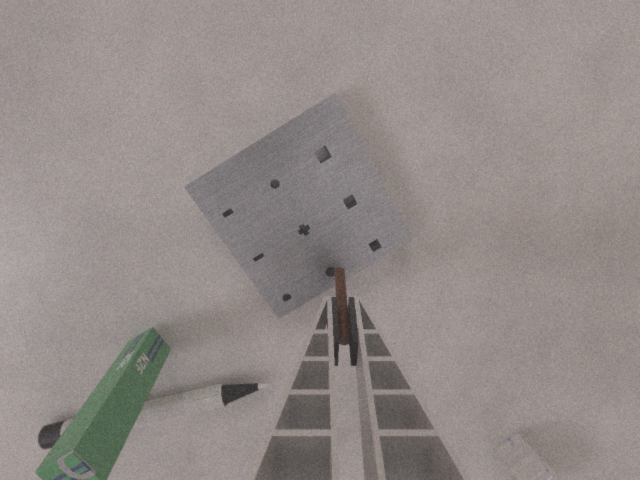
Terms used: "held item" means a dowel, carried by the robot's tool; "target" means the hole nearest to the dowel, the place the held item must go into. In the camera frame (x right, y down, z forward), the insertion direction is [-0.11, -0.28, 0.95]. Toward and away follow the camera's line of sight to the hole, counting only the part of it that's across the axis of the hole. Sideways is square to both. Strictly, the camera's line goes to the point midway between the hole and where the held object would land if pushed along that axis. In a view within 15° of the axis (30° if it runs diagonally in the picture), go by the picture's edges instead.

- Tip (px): (339, 271)
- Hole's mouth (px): (330, 272)
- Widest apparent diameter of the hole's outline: 11 px
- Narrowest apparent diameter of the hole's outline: 10 px
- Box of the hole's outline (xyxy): [325, 267, 335, 276]
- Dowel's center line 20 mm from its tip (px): (341, 299)
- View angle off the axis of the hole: 23°
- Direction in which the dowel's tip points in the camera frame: [0.00, -0.58, 0.82]
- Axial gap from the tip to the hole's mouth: 0.29 cm
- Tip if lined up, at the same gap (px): (331, 274)
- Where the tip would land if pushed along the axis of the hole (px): (338, 269)
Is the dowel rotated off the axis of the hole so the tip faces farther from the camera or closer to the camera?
Closer
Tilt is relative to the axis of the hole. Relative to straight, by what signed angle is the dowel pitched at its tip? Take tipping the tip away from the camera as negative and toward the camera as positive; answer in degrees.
+16°
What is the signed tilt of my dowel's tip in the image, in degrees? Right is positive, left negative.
12°
